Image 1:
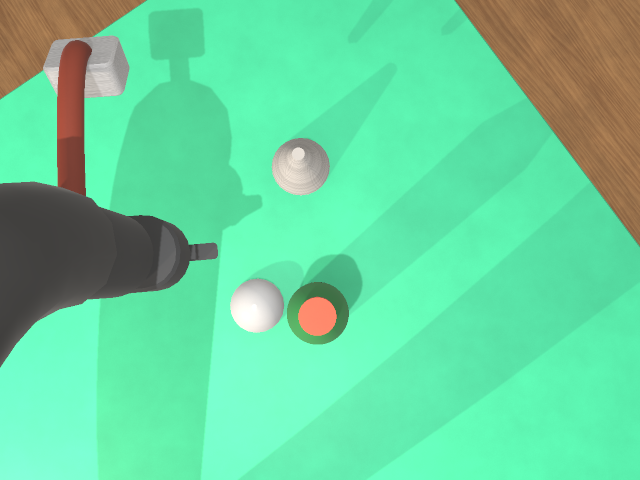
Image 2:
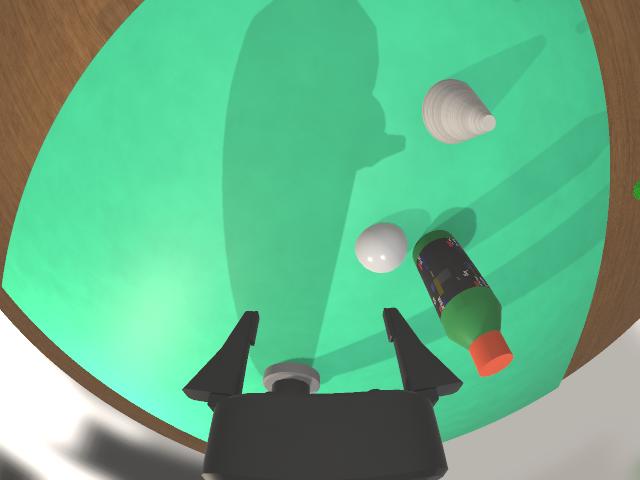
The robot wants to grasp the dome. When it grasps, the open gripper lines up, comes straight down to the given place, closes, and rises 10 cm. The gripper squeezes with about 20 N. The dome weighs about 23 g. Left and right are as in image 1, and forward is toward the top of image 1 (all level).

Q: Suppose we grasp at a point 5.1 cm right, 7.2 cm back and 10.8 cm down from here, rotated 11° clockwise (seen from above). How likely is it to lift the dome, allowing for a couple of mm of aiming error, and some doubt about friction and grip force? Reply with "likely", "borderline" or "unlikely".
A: unlikely
